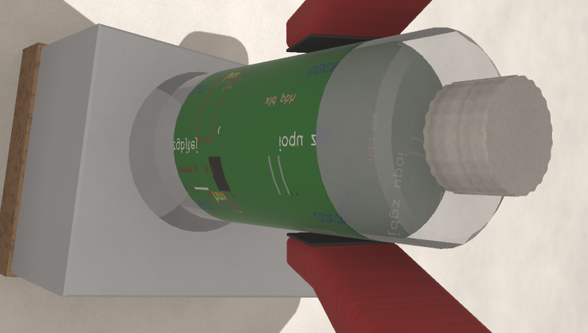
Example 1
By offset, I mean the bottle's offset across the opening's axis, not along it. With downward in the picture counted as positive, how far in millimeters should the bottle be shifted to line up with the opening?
+1 mm
